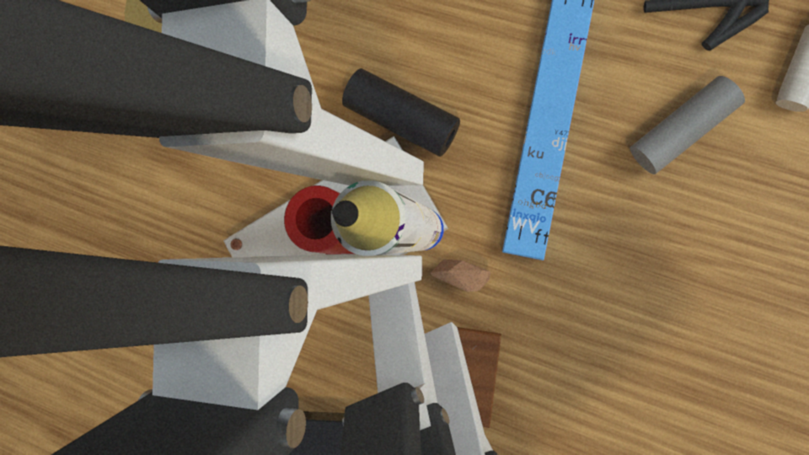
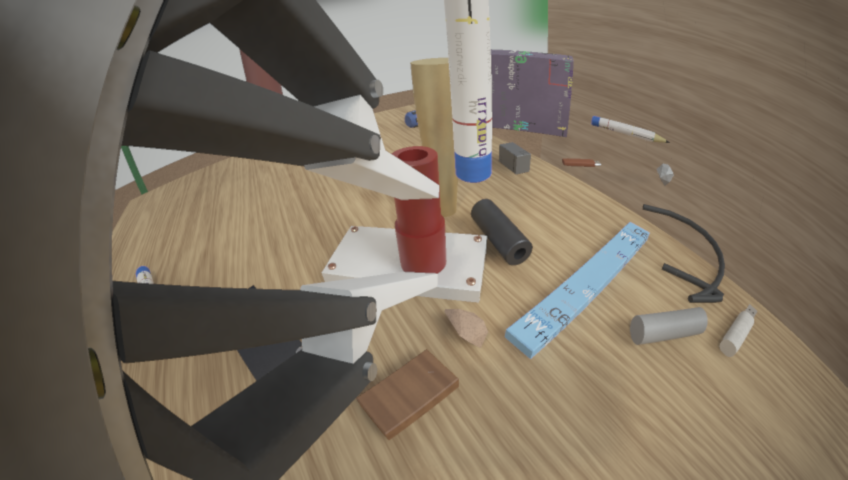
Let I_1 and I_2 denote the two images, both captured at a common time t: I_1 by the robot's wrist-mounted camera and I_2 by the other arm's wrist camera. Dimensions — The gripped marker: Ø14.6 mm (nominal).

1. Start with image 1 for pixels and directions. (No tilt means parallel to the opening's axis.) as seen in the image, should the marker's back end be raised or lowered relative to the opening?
it should be raised.
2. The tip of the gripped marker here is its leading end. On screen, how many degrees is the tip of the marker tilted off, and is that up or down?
3°, up
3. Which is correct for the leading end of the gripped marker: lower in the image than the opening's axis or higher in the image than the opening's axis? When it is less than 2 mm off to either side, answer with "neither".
lower
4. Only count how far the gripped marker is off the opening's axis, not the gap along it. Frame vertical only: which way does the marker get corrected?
Toward the top
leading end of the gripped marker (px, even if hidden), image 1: (422, 229)
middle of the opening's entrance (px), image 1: (315, 218)
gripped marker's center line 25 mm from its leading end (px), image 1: (413, 227)
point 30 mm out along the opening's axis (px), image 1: (286, 210)
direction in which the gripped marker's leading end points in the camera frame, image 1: [0.16, 0.02, 0.99]
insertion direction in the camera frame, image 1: [0.17, 0.07, 0.98]
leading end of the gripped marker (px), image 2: (473, 174)
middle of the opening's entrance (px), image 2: (412, 155)
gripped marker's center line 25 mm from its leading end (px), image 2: (472, 117)
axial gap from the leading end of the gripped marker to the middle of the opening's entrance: 2.3 mm
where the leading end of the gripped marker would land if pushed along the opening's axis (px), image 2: (473, 179)
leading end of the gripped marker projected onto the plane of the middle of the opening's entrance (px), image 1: (423, 229)
